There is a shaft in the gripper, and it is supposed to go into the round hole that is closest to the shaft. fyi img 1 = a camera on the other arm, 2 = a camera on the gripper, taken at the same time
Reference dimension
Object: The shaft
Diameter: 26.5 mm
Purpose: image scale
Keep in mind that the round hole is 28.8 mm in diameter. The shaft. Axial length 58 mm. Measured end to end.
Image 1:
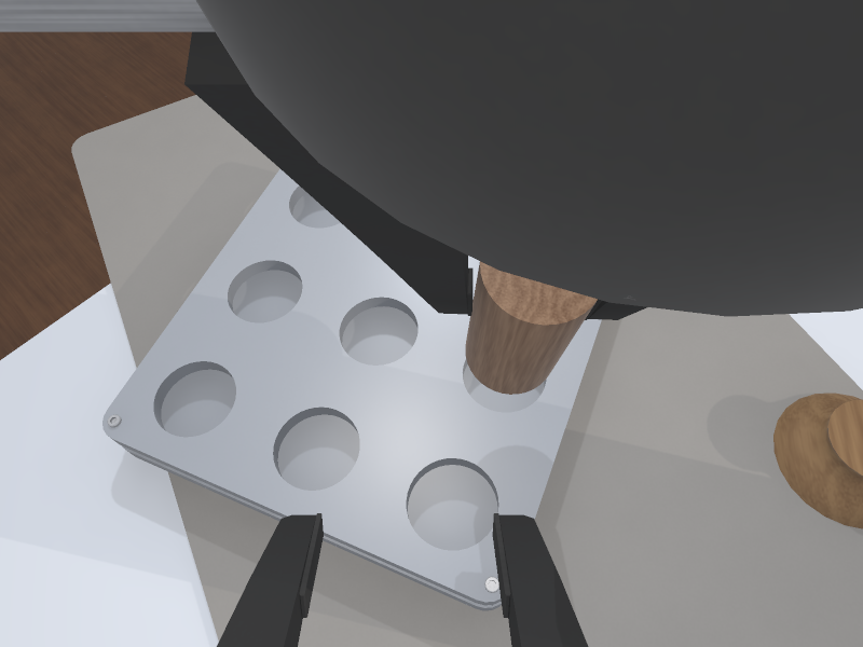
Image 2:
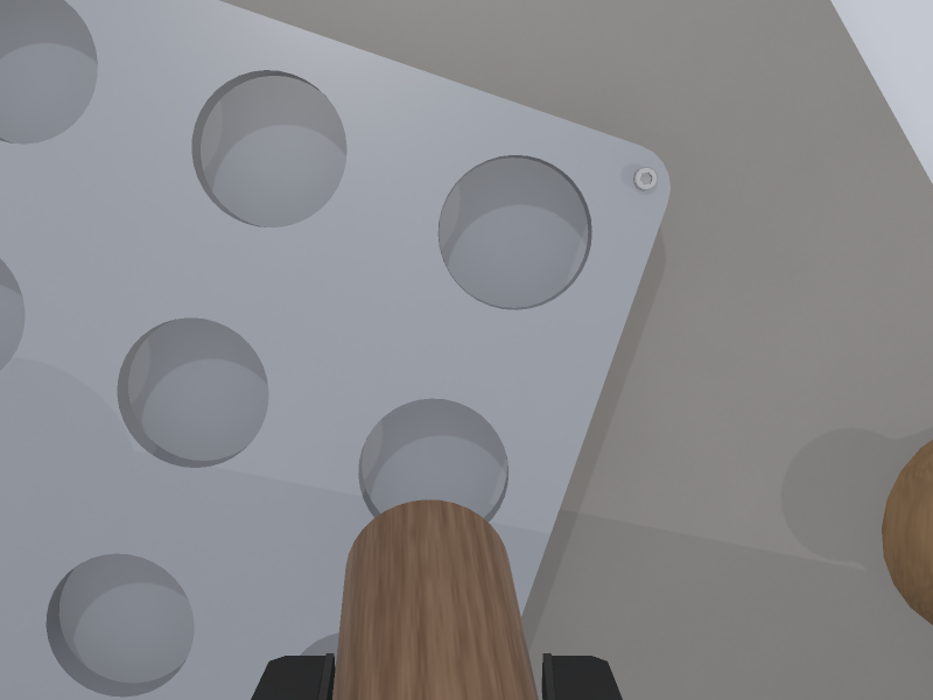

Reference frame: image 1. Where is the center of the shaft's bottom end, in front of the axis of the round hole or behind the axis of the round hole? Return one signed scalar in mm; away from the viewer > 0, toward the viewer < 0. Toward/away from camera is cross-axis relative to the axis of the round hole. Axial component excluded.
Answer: -9.1
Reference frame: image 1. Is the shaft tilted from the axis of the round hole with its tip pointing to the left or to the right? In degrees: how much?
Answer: left, 5°
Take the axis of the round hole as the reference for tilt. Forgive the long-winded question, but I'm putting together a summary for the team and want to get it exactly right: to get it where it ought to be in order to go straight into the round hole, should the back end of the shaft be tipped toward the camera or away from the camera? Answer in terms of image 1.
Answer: Away
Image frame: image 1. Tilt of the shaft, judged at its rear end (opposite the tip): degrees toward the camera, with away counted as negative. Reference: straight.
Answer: 10°
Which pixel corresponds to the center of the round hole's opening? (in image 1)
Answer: (504, 373)
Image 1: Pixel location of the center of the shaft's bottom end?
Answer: (510, 350)
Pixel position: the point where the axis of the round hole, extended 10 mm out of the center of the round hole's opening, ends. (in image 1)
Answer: (505, 360)
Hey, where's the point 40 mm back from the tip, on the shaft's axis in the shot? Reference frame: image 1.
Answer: (530, 298)
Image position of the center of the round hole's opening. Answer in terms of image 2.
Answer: (433, 473)
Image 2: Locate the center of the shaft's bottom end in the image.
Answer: (428, 575)
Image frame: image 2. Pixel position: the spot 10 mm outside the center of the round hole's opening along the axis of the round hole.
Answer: (431, 485)
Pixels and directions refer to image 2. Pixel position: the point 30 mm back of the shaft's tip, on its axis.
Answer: (434, 685)
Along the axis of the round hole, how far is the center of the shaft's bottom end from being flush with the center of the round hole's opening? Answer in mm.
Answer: 33.5 mm
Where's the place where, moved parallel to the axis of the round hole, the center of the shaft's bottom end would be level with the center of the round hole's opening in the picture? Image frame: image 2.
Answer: (434, 519)
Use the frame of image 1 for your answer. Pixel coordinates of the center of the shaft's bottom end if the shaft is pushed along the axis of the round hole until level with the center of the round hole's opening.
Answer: (504, 398)
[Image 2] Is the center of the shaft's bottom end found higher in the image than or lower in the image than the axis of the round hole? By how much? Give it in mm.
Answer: lower, 9.2 mm
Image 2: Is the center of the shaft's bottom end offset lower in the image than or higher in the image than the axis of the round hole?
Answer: lower
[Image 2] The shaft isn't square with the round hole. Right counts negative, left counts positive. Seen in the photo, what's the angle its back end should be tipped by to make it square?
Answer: 4°
